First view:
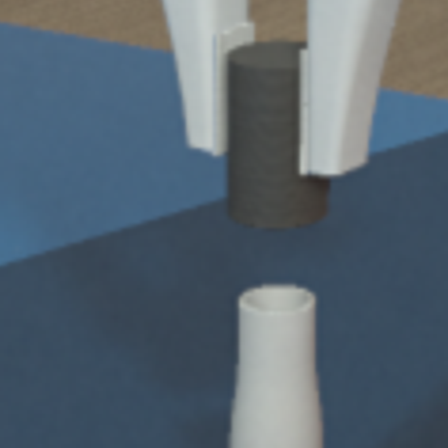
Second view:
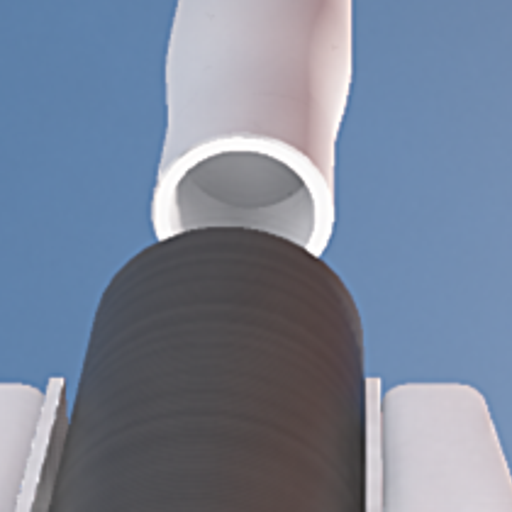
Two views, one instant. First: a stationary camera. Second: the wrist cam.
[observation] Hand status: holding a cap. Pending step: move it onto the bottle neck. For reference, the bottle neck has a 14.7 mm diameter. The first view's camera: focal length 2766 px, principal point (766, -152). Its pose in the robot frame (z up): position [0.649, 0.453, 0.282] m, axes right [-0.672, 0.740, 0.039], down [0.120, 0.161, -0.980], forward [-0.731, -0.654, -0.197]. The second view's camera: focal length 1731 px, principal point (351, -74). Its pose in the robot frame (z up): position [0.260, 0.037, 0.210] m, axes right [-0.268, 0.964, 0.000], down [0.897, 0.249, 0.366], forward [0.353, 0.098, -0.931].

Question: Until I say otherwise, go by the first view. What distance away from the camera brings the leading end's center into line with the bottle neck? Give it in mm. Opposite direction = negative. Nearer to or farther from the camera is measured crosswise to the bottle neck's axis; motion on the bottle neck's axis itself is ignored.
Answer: 0.0

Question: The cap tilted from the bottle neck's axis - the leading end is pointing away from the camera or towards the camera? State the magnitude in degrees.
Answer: 0°
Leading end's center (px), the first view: (277, 212)
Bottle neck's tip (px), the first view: (277, 299)
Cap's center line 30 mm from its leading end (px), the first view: (278, 61)
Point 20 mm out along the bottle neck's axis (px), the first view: (277, 200)
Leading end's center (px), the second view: (228, 341)
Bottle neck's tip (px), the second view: (242, 214)
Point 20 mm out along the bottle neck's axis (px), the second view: (225, 363)
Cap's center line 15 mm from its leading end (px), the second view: (213, 480)
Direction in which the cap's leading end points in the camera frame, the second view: [0.00, -0.37, 0.93]
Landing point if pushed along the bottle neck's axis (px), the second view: (242, 214)
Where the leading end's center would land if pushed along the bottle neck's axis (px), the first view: (277, 299)
